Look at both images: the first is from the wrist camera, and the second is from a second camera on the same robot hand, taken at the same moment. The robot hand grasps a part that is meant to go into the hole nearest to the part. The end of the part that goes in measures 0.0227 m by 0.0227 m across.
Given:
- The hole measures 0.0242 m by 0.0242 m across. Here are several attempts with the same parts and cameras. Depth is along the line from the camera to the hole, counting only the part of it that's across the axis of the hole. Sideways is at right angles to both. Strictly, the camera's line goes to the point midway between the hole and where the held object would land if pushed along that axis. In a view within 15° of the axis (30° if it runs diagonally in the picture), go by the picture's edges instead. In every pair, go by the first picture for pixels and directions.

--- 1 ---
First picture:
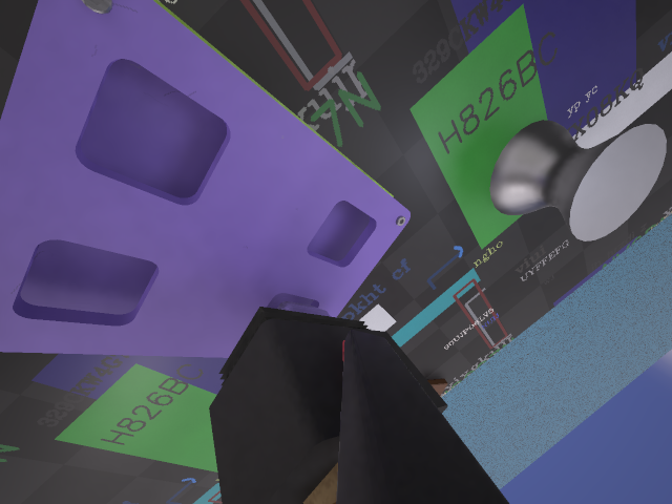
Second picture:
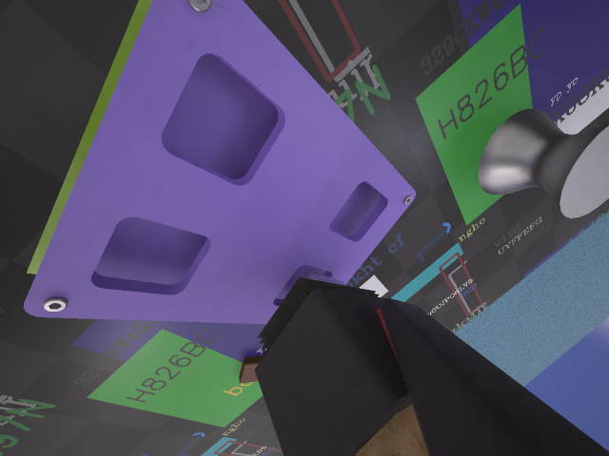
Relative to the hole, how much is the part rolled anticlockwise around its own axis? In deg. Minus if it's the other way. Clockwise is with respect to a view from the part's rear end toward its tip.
2
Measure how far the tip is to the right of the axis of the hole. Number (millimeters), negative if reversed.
1.1
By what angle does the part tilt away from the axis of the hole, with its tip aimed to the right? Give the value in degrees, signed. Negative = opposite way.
0
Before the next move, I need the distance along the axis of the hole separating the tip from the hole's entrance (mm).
2.6

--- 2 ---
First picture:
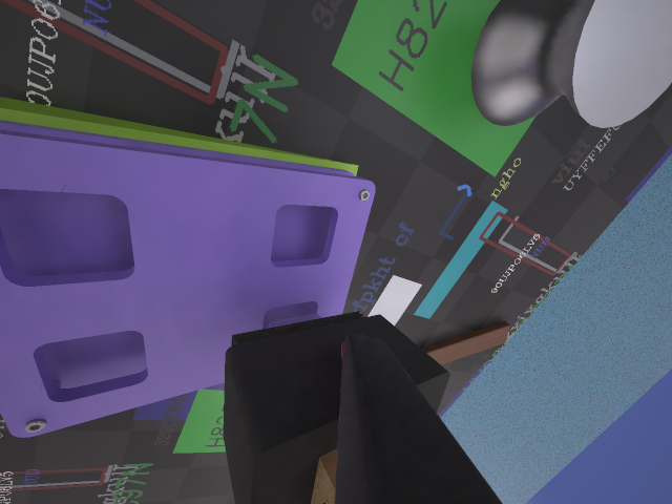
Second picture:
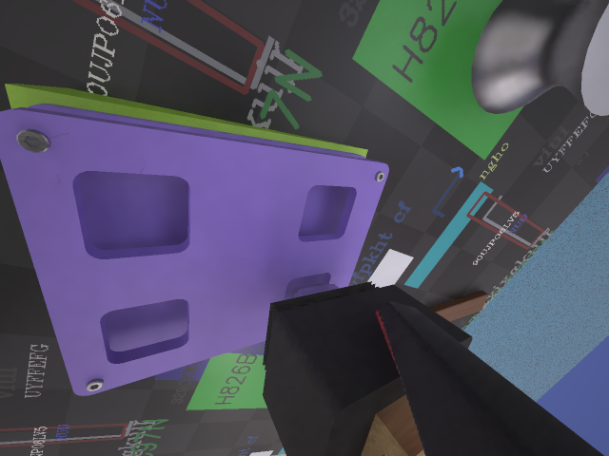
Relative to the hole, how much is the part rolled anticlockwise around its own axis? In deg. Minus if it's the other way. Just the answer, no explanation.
0
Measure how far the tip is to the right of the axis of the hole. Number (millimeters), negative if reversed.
-1.8
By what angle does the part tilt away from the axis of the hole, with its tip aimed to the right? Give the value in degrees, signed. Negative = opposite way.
-3
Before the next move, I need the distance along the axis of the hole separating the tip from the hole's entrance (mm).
2.7

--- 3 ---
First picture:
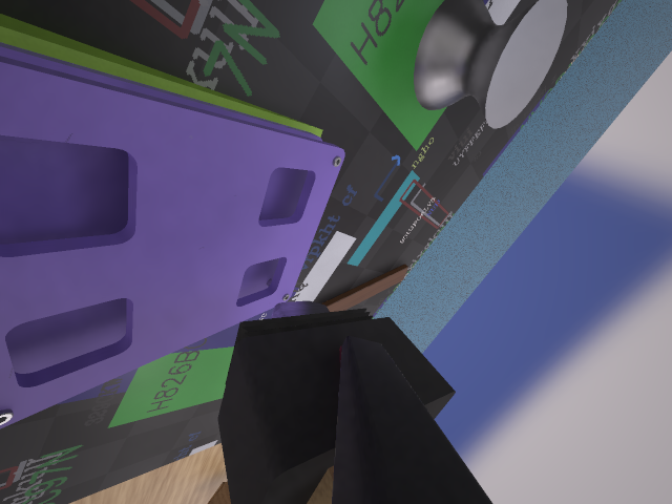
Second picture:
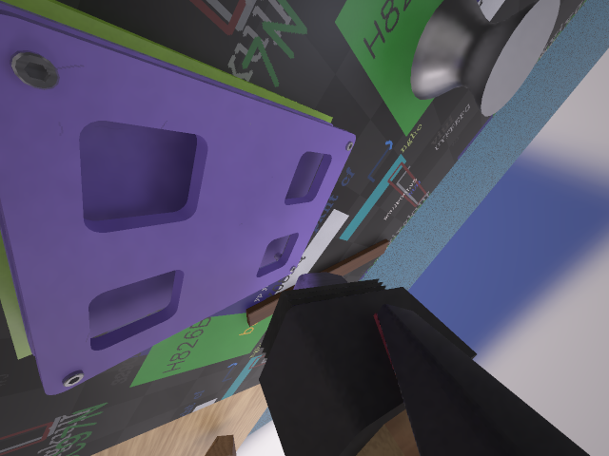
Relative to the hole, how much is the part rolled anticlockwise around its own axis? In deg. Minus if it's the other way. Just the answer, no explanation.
0
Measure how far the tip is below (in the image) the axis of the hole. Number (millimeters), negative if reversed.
2.8
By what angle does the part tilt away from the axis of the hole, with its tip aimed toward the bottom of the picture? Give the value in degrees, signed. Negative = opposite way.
-14
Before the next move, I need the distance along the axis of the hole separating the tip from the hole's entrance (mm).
24.4
